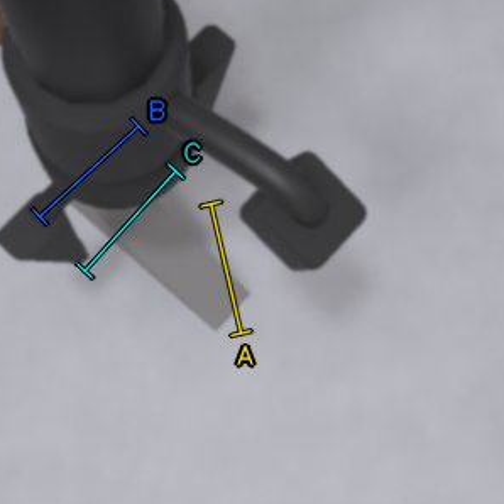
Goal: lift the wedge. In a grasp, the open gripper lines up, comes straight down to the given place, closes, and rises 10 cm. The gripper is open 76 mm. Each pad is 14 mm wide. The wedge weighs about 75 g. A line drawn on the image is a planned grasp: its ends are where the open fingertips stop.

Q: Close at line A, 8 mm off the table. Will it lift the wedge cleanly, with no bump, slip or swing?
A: No.
